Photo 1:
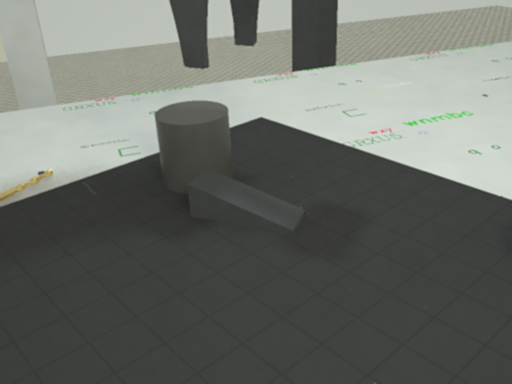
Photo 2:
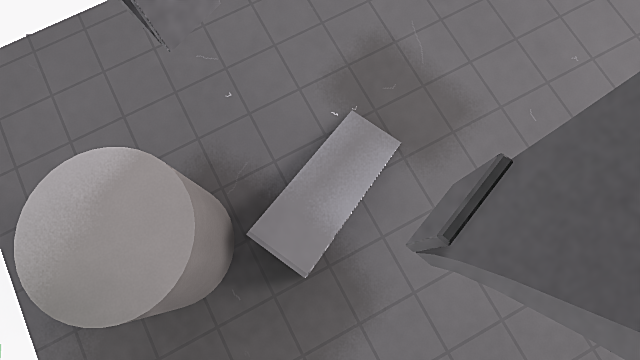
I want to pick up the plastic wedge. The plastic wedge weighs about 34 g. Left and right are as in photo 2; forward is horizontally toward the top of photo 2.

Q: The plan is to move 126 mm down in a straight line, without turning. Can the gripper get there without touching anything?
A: No.
